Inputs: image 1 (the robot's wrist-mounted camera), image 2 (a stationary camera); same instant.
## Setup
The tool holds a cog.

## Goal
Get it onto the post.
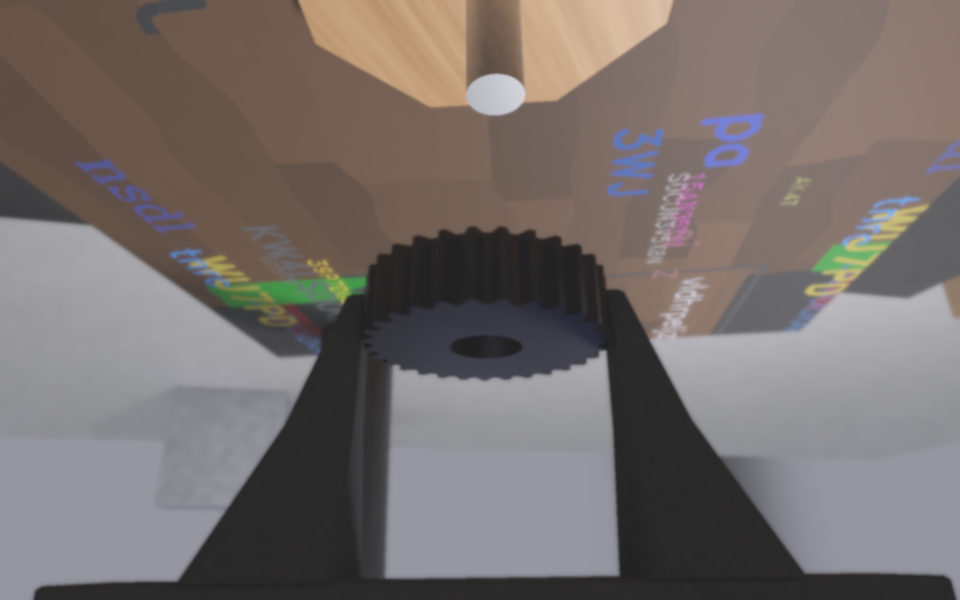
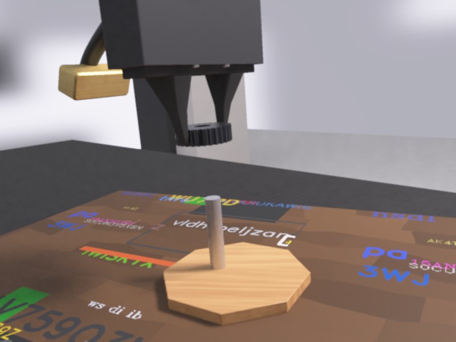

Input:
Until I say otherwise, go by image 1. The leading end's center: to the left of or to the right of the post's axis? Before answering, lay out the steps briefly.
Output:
Leading end at x=485, y=284, post at x=495, y=95
Gap along the axis ≈ 42.1 mm
Pushed straight on, it lands at x=482, y=91
Its miss has a component of 12.9 px to the left
Scale that way ≈ 5.02 px/mm
Offset = 12.9 / 5.02 = 2.6 mm
So: left

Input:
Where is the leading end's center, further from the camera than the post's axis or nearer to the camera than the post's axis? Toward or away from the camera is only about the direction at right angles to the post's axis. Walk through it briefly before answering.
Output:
Image 1: leading end at x=485, y=284, post at x=495, y=95
Image 2: leading end at x=204, y=141, post at x=212, y=197
Let g be the gap along the axis, d the offset away from image 1's camera, and s the offset to the right in image 1
s ≈ -2.6 mm
In image 1 it looks 30.8 mm out along the axis: 0.75 g + 0.66 d + 0.01 s = 30.8
In image 2 it looks 40.1 mm out along the axis: 0.96 g - 0.17 d + 0.22 s = 40.1
Solving: g = 42.2 mm, d = -1.2 mm
So: nearer

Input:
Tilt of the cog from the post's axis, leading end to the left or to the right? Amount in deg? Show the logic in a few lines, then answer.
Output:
Leading end at x=485, y=284
10 mm back along its center line: x=485, y=340
If it were straight, that would be at x=486, y=340
The difference has a component of 0.7 px to the left
At about 6.04 px/mm, that's 0.7 / 6.04 = 0.1 mm
Its back end leans asin(0.1 / 10) = 1° that way, so its leading end points to the right
So: right, 1°
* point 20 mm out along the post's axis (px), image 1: x=497, y=179
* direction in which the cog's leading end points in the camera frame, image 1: [0.00, -0.92, 0.39]
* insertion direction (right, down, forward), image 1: [-0.01, -0.92, 0.39]
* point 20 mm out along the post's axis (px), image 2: x=210, y=171
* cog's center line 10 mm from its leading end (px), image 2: x=202, y=127
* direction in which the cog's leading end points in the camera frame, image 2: [0.08, 0.97, 0.23]
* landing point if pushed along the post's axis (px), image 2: x=208, y=198

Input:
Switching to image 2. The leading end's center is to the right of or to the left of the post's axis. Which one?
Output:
left

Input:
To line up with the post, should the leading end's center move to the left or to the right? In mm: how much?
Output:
right, 2.5 mm
